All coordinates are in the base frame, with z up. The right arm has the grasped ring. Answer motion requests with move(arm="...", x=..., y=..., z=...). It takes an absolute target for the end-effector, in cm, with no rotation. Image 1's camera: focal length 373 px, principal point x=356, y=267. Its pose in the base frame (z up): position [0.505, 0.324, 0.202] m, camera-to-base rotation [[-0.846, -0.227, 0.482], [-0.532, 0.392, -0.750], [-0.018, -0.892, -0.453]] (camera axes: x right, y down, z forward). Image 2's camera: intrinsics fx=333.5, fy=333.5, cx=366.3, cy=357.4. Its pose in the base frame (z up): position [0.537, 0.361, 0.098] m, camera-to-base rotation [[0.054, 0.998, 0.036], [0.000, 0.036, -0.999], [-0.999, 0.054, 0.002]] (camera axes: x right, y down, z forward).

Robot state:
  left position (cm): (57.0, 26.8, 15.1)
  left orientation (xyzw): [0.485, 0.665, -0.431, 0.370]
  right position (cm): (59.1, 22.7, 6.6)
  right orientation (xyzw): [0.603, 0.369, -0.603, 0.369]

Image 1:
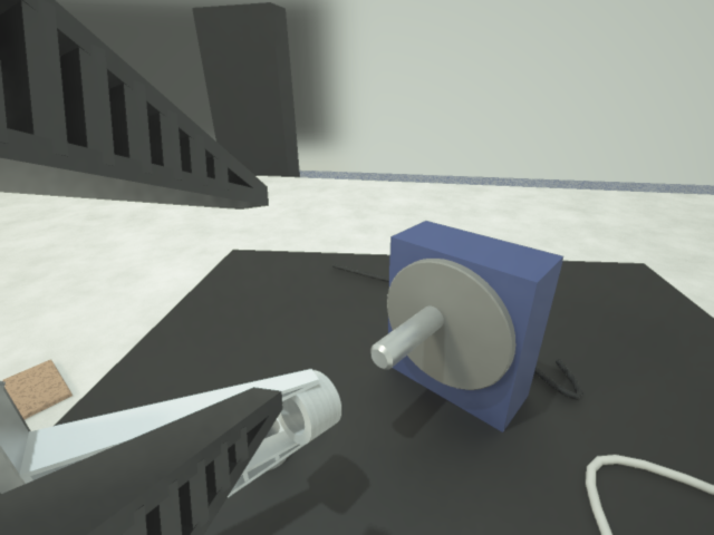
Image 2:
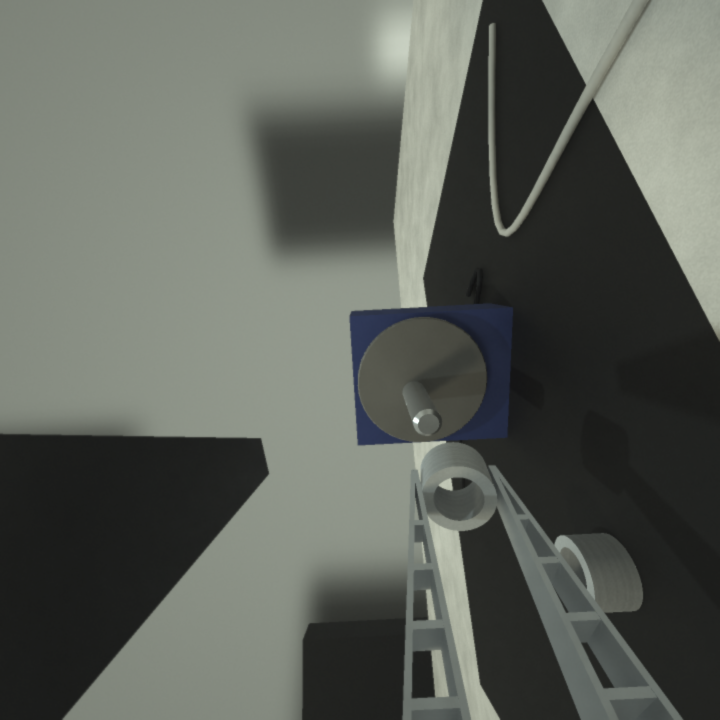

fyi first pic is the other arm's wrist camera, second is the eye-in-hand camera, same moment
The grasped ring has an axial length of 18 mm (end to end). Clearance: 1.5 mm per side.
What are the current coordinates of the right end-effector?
(59.1, 22.7, 6.6)
